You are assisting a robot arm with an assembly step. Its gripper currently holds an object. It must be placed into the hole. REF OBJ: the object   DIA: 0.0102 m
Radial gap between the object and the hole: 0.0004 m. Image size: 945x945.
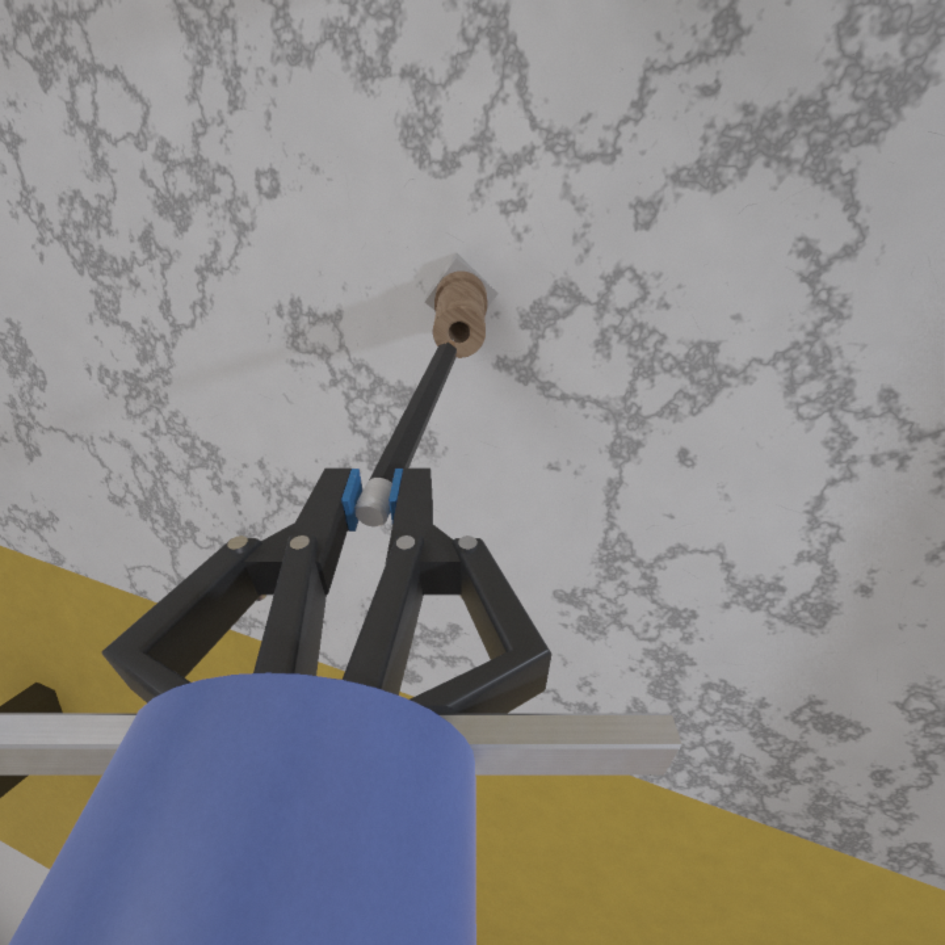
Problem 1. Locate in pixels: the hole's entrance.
(459, 333)
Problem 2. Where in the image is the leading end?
(452, 340)
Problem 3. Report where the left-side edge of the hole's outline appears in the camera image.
(448, 332)
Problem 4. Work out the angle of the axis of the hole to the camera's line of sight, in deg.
20.8
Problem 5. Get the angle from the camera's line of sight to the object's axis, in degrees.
25.6
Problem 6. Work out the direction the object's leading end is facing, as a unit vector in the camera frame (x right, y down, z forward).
[0.16, -0.62, 0.77]
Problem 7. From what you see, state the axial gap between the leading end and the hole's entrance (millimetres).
5
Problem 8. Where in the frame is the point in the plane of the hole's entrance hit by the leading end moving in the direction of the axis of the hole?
(453, 336)
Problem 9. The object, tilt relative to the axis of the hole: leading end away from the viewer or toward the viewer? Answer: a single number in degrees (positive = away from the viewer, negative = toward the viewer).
-2.4
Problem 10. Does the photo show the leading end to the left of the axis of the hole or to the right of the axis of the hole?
Left
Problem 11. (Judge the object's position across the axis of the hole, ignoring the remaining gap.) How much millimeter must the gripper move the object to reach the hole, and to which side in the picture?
3 mm to the right
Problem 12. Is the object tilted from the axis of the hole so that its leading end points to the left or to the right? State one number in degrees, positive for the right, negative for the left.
8.9
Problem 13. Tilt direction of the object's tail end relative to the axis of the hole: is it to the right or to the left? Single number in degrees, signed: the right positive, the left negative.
-8.9
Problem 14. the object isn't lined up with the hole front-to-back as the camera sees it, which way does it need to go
forward, toward the camera
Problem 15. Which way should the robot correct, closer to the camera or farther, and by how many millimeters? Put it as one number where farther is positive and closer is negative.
-2 mm
